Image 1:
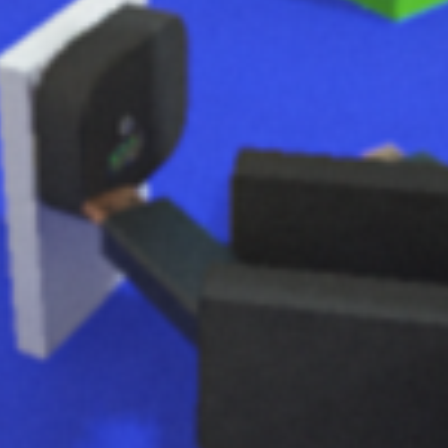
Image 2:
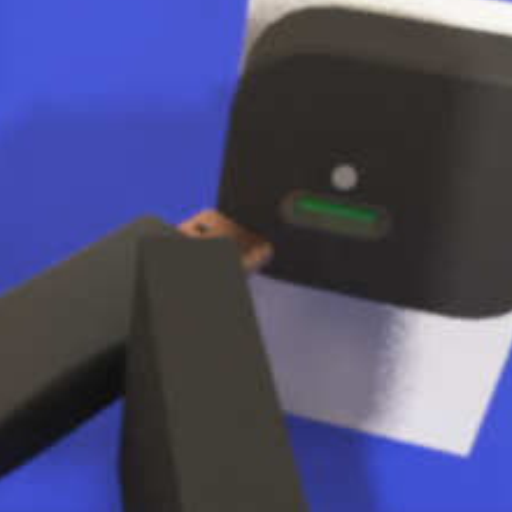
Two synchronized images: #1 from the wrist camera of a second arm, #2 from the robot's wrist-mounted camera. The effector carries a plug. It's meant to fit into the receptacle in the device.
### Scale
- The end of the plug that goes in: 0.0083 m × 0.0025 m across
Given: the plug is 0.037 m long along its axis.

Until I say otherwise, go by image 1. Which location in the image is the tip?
(109, 200)
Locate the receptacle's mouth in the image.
(125, 152)
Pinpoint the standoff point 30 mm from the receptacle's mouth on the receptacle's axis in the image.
(319, 211)
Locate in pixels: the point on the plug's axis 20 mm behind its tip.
(186, 273)
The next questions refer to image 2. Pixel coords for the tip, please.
(238, 234)
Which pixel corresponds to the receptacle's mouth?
(335, 216)
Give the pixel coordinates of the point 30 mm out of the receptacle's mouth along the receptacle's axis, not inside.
(285, 457)
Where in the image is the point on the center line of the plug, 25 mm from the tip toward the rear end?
(37, 361)
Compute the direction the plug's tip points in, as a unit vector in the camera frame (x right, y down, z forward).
[0.71, -0.42, 0.56]
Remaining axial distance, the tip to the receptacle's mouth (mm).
2.0 mm
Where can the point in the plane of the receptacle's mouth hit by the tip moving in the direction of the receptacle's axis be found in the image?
(242, 222)
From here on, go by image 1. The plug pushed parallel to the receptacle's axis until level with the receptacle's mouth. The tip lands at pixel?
(96, 196)
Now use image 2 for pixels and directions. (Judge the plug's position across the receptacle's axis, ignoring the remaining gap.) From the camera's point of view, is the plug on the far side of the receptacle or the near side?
The far side
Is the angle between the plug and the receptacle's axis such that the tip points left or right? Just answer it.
right
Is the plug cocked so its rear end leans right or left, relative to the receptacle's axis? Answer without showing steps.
left
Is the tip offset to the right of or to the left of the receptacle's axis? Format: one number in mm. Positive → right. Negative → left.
-7.9
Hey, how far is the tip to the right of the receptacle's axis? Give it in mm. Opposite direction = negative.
-7.9
